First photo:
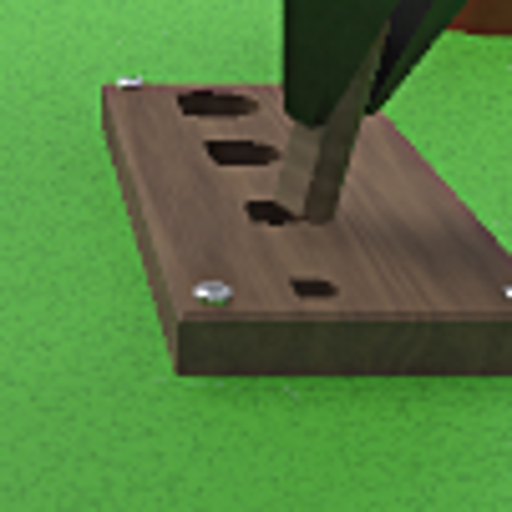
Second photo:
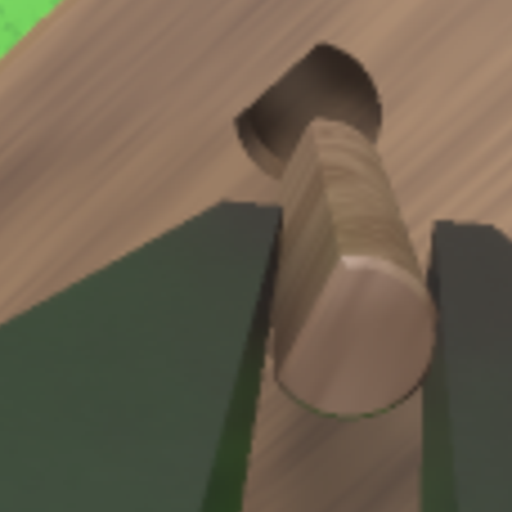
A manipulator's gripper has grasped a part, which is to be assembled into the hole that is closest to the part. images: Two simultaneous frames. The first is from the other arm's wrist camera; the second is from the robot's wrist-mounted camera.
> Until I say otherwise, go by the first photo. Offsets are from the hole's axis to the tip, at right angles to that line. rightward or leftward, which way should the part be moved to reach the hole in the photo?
leftward
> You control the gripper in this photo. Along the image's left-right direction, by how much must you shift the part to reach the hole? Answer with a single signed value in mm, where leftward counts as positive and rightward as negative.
+5.2 mm
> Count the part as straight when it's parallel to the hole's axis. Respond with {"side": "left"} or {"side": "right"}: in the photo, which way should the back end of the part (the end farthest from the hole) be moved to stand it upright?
{"side": "left"}
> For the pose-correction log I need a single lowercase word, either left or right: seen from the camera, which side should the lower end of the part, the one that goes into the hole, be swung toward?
right
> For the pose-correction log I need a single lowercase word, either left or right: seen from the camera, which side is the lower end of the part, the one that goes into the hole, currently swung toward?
left
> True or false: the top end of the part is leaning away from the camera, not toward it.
True
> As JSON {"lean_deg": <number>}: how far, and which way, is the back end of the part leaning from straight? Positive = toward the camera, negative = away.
{"lean_deg": -3}
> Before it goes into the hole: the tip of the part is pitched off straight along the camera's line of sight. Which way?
Toward the lens
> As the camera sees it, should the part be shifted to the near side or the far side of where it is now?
the far side
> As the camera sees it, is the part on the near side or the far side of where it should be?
the near side
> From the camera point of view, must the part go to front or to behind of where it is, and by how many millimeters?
To behind, 1.9 mm
